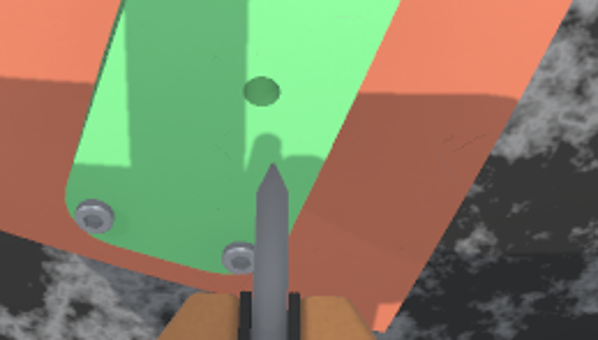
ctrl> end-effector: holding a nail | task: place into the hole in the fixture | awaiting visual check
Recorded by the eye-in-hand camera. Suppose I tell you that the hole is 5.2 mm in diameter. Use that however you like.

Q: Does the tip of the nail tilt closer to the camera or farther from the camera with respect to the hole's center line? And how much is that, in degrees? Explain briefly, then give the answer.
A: If it were straight, the nail would be seen about 39° from end-on
It's seen about 39° from end-on
Its tail end leans 39 - 39 = 0°
=> 0°

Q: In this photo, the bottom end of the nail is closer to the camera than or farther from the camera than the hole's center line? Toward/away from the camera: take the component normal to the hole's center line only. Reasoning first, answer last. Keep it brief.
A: Tip at [273, 164], hole at [261, 91]
Gap along the axis ≈ 10.1 mm
Pushed straight in, it lands at [274, 120]
Its miss has a component of 28.2 px farther from the camera
Scale that way ≈ 5.67 px/mm
Offset = 28.2 / 5.67 = 5.0 mm
=> farther
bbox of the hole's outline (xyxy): [243, 76, 280, 106]
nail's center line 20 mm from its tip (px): [270, 266]
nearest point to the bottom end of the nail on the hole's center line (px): [259, 134]
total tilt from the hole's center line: 0°
